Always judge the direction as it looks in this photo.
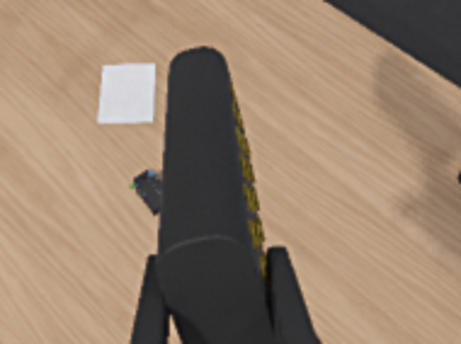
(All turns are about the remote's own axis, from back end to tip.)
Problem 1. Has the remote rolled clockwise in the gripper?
no
